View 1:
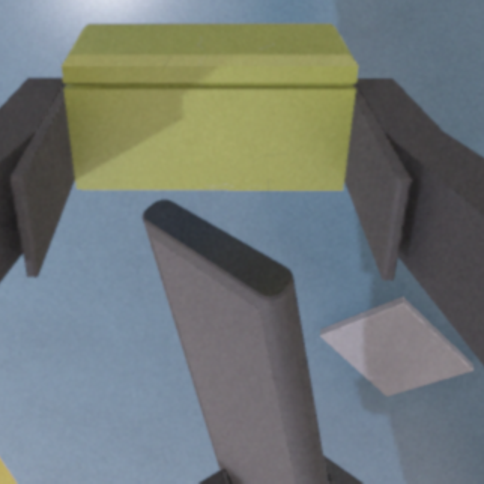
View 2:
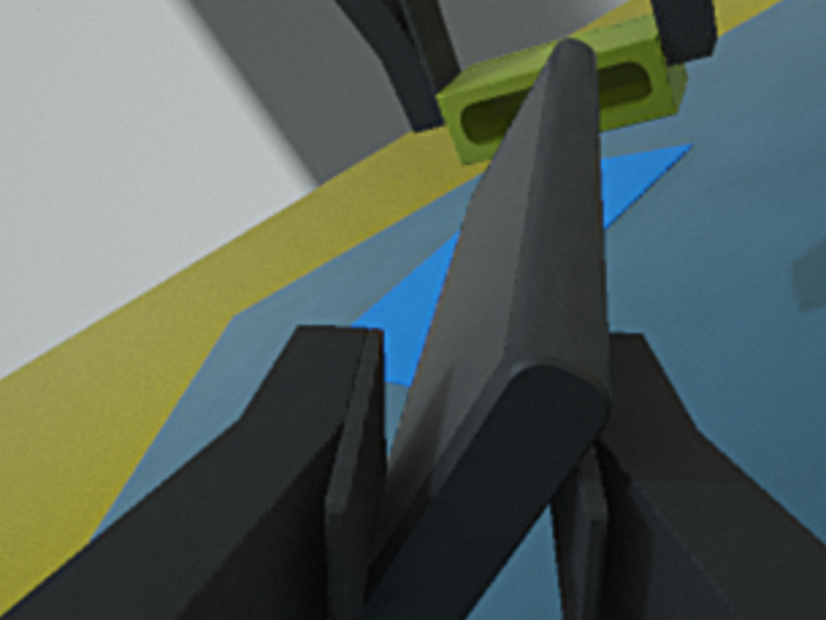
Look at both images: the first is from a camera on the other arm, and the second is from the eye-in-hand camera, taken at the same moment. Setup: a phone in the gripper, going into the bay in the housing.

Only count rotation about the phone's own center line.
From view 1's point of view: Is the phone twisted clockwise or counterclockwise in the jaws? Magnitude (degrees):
26.0° counterclockwise

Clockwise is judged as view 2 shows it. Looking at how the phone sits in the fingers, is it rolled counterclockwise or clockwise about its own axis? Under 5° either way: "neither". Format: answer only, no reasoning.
Clockwise

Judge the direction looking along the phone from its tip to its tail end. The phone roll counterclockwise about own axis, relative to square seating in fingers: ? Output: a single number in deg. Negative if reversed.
+26.0

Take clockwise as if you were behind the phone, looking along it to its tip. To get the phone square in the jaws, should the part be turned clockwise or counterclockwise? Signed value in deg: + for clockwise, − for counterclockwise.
-26.0
